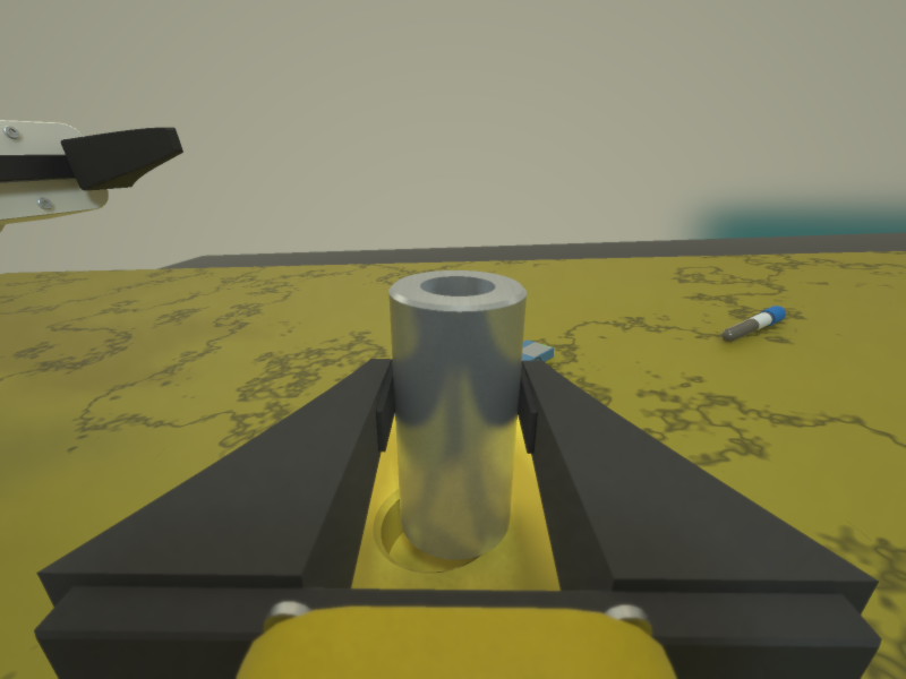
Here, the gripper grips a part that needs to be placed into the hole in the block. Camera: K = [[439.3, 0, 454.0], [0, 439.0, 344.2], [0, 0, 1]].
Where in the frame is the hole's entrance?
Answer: (437, 517)
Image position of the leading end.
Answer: (455, 514)
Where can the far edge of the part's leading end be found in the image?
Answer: (450, 478)
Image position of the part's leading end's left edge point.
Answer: (400, 518)
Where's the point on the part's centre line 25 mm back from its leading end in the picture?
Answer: (455, 444)
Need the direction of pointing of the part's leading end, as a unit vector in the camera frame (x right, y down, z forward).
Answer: [-0.01, 0.92, 0.39]
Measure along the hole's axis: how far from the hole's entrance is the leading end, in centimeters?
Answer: 0.26 cm
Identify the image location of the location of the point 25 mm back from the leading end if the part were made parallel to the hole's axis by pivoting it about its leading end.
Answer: (447, 444)
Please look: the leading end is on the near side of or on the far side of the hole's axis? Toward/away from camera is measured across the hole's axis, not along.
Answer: near side
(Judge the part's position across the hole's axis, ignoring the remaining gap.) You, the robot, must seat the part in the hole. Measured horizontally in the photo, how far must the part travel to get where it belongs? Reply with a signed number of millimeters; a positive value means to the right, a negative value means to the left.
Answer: -5.5 mm
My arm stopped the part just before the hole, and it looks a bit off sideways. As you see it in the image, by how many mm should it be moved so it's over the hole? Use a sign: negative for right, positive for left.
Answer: +5.5 mm
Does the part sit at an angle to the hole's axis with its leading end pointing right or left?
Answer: left
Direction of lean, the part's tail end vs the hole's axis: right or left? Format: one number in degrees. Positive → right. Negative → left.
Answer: 5
